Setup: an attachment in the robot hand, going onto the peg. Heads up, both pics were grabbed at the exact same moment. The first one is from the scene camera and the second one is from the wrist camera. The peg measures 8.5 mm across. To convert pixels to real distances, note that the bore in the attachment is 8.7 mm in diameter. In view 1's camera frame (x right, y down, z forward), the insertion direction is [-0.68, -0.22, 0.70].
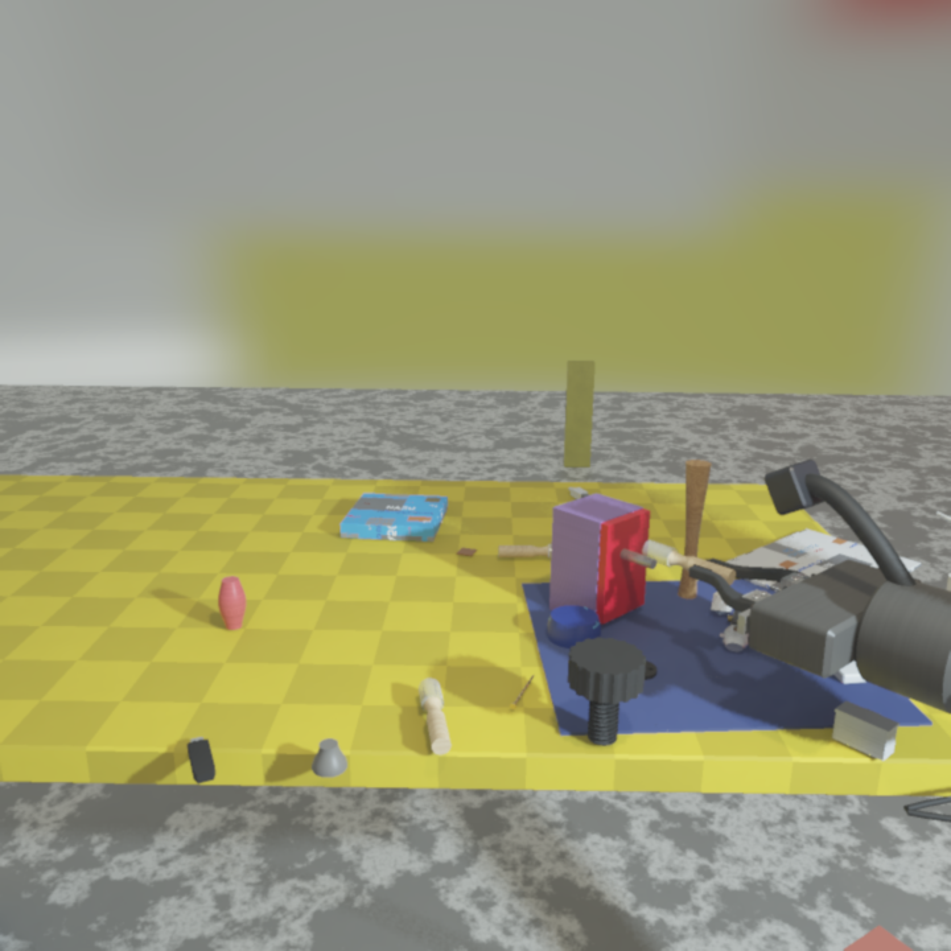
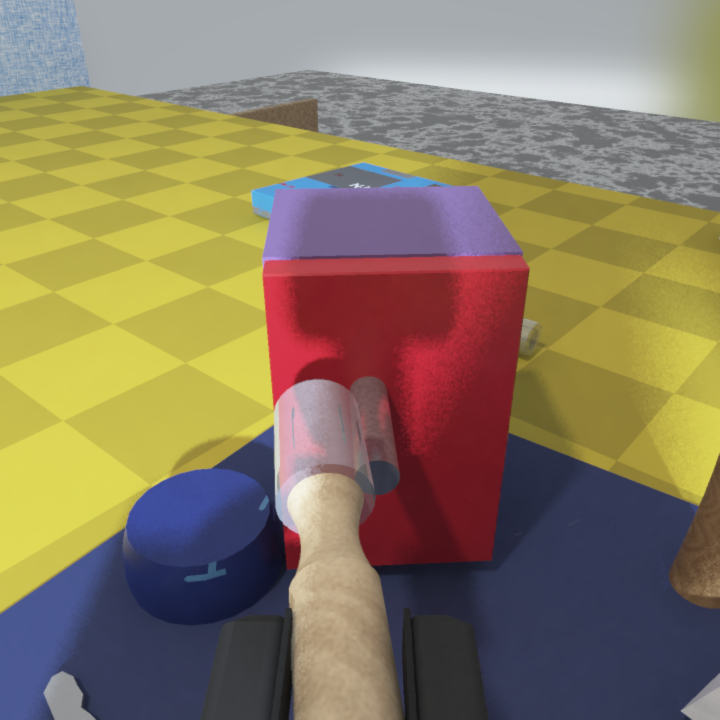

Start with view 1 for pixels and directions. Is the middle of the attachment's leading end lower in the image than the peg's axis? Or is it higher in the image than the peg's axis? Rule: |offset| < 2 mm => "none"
higher

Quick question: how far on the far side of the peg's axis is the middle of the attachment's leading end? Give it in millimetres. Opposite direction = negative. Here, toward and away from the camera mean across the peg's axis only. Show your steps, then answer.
View 1: leading end at (647, 549), peg at (653, 564)
View 2: leading end at (316, 413), peg at (377, 478)
Let g be the gap along the axis, d the offset away from view 1's camera, and s the offset downward in view 1
s ≈ -9.3 mm
In view 1 it looks -8.2 mm out along the axis: 0.85 g + 0.53 d = -8.2
In view 2 it looks -9.4 mm across the axis (right is positive): 0.86 d - 0.52 s = -9.4
Solving: g = 0.7 mm, d = -16.6 mm
So: -16.6

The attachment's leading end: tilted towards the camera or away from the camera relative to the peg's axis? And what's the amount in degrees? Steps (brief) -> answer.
If it were straight, the attachment would be seen about 58° from end-on
It's seen about 62° from end-on
Its rear end leans 62 - 58 = 4° away from the camera, so its leading end points towards the camera
So: towards, 4°
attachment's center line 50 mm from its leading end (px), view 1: (705, 569)
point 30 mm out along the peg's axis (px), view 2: (391, 608)
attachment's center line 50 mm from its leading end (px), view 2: (344, 674)
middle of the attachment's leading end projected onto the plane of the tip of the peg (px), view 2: (316, 411)
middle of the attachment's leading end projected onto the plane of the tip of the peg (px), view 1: (646, 549)
